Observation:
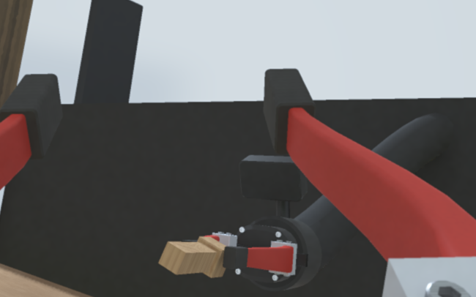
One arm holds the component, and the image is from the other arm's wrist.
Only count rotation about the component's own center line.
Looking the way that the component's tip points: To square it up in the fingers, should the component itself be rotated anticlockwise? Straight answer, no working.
No

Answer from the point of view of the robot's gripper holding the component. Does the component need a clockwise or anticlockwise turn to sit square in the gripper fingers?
Clockwise

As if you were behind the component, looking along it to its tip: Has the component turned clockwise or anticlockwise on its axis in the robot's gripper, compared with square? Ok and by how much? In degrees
19.6° anticlockwise
